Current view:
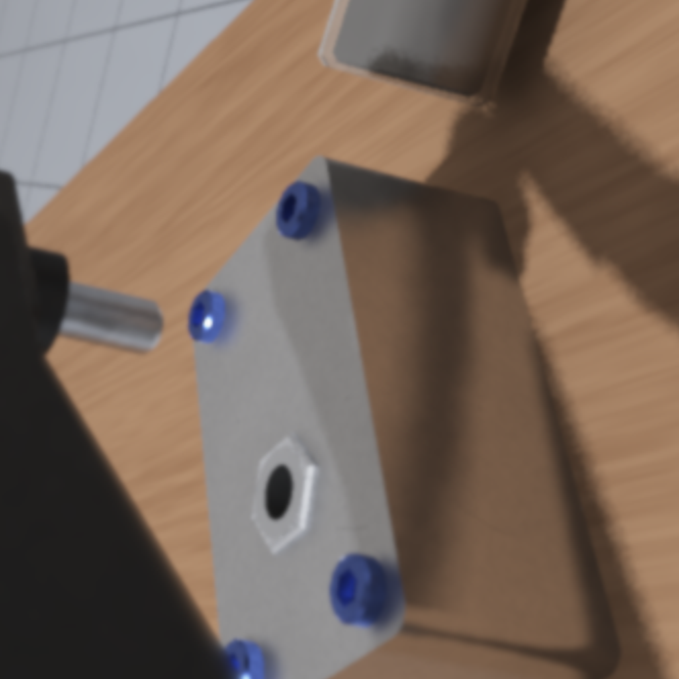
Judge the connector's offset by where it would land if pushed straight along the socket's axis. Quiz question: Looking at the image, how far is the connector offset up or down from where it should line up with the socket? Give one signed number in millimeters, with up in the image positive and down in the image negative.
+14 mm
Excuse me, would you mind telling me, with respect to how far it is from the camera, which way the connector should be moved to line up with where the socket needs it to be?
Farther from the camera
